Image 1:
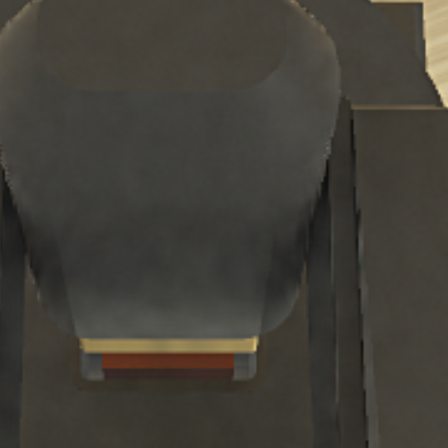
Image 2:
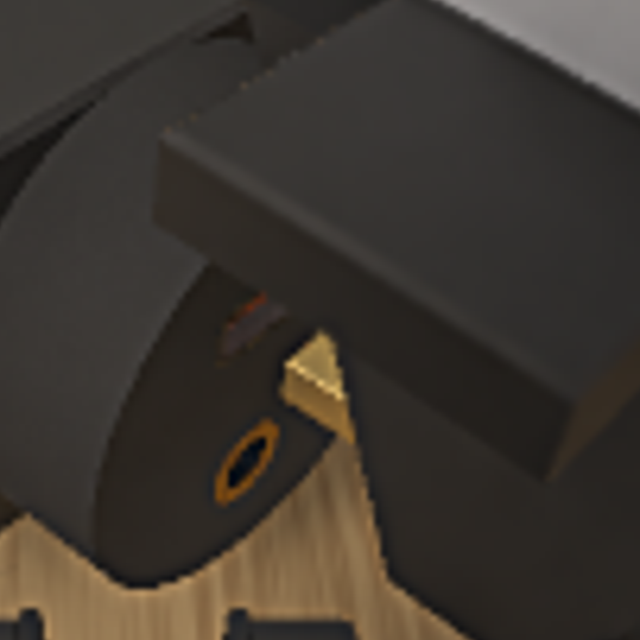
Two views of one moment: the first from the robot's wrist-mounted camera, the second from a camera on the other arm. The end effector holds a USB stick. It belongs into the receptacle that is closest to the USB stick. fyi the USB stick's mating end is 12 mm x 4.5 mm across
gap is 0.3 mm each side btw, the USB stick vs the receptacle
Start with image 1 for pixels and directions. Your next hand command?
It's lined up and straight, so push it straight in.
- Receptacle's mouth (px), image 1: [168, 343]
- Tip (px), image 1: [168, 321]
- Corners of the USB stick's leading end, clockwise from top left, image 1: [82, 289], [255, 289], [256, 353], [81, 353]
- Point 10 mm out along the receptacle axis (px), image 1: [168, 307]
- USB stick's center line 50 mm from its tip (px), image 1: [162, 28]
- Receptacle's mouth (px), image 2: [270, 307]
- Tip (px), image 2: [325, 343]
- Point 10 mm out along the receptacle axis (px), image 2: [357, 364]
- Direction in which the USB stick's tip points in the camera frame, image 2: [-0.74, -0.55, 0.40]
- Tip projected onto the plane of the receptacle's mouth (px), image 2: [270, 307]
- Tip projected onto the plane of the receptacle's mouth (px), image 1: [169, 344]
